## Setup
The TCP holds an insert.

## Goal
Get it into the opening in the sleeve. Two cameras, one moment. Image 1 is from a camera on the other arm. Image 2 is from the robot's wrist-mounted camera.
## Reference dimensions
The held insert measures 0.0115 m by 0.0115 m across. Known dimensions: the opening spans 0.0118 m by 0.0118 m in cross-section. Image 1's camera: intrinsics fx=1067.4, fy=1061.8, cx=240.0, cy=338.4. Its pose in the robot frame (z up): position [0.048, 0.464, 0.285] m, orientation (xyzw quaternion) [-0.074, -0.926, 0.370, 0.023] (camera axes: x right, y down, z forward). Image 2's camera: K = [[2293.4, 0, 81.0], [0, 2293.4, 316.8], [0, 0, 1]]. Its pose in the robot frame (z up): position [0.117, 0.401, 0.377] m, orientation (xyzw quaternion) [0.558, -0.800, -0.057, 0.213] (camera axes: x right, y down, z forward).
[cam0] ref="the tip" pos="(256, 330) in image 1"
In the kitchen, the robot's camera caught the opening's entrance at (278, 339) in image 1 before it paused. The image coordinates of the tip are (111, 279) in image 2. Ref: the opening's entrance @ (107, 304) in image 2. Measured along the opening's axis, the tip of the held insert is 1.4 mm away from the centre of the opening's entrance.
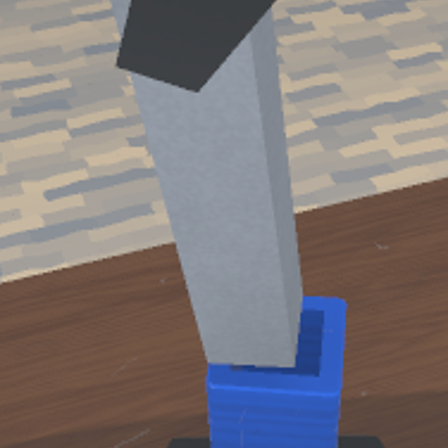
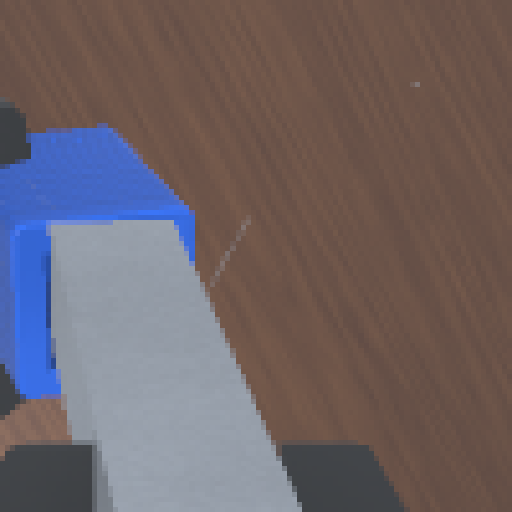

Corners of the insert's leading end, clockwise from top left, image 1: (222, 295), (299, 299), (291, 366), (211, 362)
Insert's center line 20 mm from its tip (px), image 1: (239, 240)
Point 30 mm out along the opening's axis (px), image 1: (279, 166)
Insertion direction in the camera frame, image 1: [0.02, 0.66, 0.75]
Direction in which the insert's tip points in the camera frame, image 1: [0.11, 0.53, 0.84]
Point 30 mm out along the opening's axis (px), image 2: (195, 422)
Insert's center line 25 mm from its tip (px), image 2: (135, 358)
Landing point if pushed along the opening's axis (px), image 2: (108, 275)
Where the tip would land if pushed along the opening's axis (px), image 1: (256, 337)

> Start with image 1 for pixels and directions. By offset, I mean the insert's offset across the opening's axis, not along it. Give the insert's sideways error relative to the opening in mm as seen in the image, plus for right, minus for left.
-2.9 mm

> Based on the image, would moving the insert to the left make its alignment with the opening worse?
Yes

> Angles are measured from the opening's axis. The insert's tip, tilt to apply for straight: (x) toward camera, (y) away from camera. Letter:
x

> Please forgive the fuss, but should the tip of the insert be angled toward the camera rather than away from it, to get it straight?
Yes

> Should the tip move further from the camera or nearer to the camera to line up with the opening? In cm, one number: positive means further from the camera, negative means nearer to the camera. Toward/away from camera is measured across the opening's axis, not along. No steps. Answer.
-0.05

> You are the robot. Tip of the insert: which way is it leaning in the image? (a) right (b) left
a

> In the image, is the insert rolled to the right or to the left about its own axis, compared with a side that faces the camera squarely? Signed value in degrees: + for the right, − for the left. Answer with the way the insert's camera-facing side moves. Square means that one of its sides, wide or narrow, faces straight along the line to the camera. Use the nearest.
-16

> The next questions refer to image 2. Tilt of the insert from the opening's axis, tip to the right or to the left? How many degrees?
10° right
